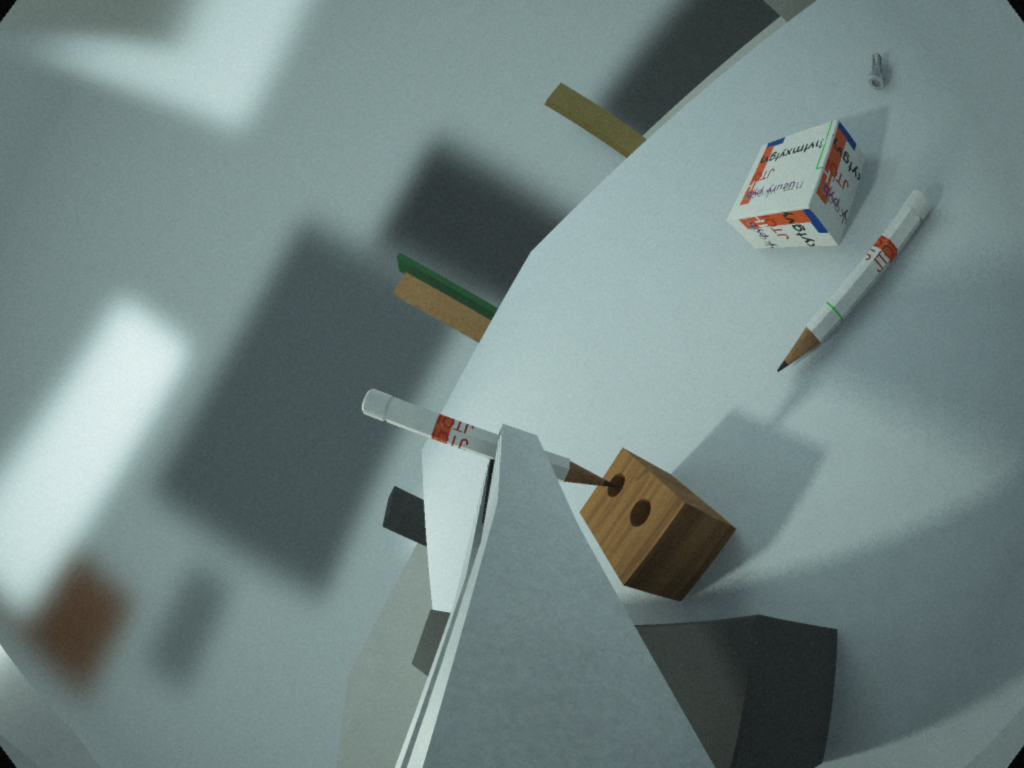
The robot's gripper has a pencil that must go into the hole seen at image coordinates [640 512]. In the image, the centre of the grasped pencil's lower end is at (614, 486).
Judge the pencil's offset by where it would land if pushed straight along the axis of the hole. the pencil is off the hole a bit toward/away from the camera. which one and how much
away, 14 mm

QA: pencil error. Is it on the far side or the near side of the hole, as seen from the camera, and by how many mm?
Far side, 14 mm

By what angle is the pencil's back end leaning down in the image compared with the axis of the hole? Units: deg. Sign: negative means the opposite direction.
8.2

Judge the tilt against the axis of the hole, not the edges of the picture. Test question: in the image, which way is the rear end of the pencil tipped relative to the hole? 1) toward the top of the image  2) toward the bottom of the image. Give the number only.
2

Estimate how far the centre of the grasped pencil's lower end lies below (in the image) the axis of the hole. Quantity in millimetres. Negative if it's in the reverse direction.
-4

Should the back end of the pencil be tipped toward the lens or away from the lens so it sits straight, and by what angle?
Toward the lens, 9.4°

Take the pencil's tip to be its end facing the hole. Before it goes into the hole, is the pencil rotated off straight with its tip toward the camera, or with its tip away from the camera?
It's rotated with its tip toward the camera.
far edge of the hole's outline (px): (632, 508)
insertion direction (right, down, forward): [0.85, 0.48, 0.22]
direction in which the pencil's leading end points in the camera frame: [0.94, 0.34, 0.08]
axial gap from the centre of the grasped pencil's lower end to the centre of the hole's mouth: 5 mm
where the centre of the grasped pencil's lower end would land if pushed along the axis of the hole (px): (624, 491)
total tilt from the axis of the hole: 12.4°
